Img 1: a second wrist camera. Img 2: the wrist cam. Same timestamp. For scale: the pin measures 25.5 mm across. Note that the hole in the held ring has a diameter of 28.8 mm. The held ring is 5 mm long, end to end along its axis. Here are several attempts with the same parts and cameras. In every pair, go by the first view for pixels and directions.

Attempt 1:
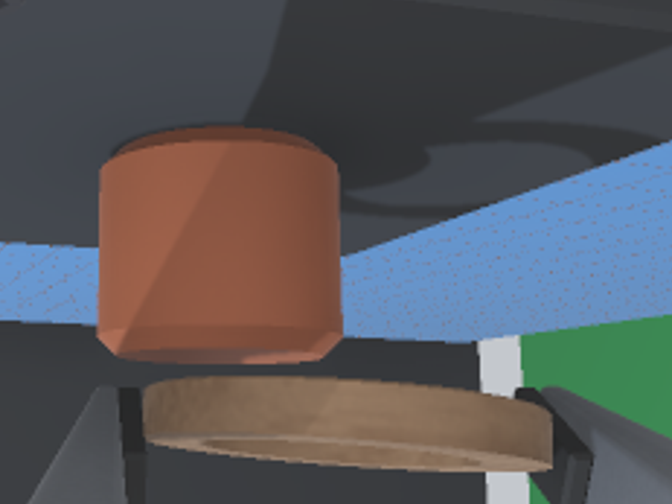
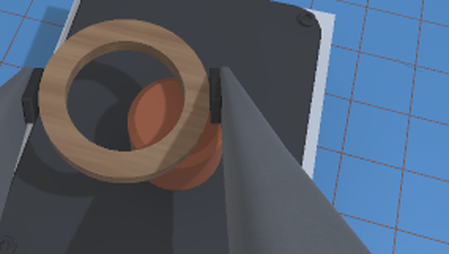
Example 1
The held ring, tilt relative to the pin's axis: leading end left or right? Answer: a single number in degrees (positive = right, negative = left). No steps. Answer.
3

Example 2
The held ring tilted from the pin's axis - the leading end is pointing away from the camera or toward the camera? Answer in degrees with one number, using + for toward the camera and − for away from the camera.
-4

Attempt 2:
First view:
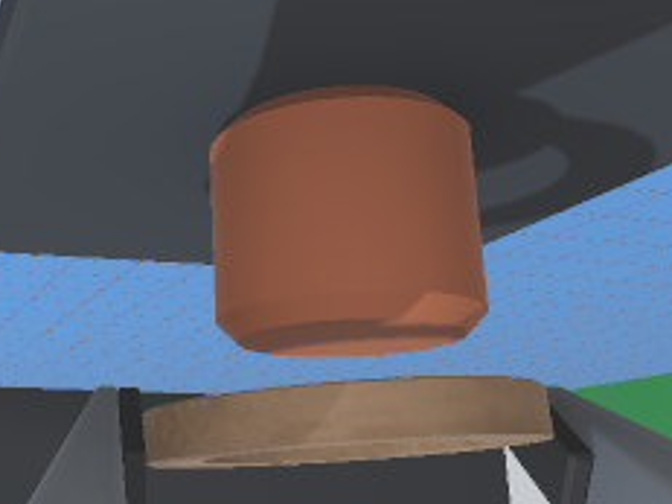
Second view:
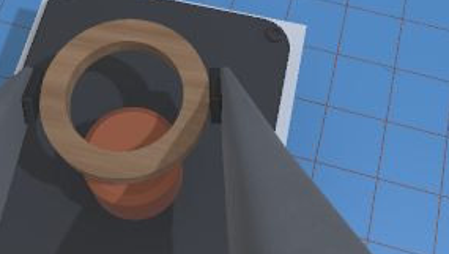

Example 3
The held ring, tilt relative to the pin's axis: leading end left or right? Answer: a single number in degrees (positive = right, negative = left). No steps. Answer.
-3

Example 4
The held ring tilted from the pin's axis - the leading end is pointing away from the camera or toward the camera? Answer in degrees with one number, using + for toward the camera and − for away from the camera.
1

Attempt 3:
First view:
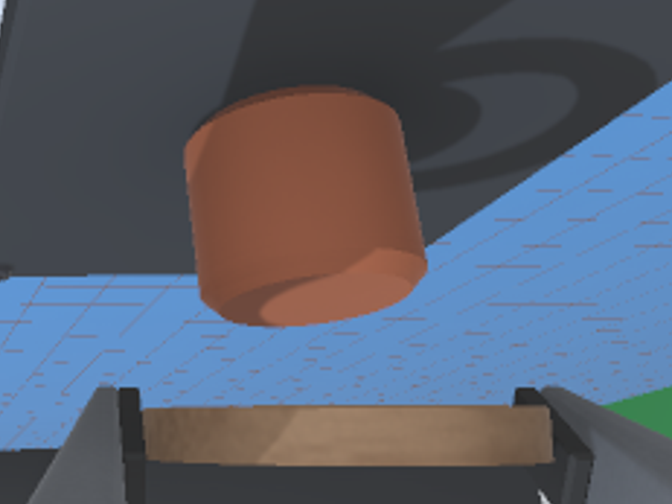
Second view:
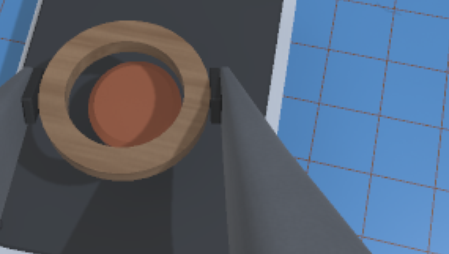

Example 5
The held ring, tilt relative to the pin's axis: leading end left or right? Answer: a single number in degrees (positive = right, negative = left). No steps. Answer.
6

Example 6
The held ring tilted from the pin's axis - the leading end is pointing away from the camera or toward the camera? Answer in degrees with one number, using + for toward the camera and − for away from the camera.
8

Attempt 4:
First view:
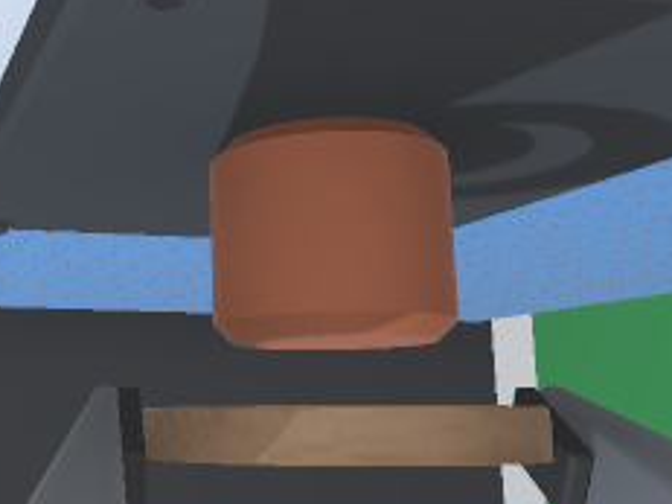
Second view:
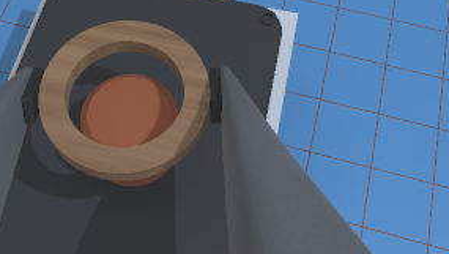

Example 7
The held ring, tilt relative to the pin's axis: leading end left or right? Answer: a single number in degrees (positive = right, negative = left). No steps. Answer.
0

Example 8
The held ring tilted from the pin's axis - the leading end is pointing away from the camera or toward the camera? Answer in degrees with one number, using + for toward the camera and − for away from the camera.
0

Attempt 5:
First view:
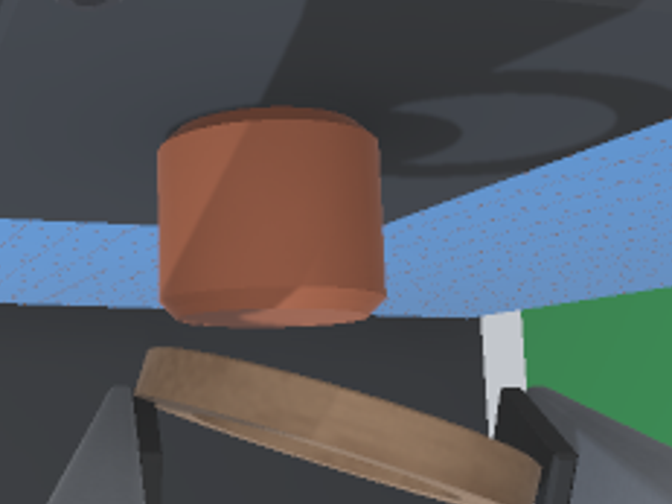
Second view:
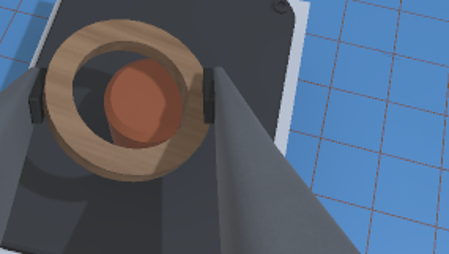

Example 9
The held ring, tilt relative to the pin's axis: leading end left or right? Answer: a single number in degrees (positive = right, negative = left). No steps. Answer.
17

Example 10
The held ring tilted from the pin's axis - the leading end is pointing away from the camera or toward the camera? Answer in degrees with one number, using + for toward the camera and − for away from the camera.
-4

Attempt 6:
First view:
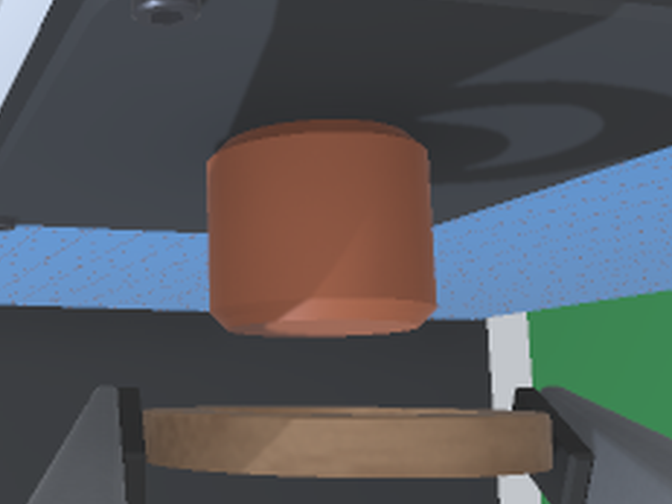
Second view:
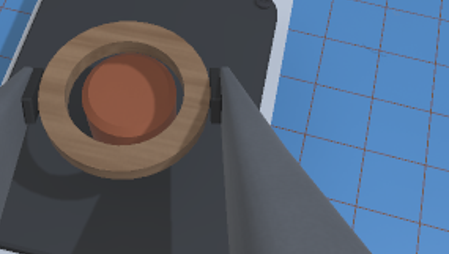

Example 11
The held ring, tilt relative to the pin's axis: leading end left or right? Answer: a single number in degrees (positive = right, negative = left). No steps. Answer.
1

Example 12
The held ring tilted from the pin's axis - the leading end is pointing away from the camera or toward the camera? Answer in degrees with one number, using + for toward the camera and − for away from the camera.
2
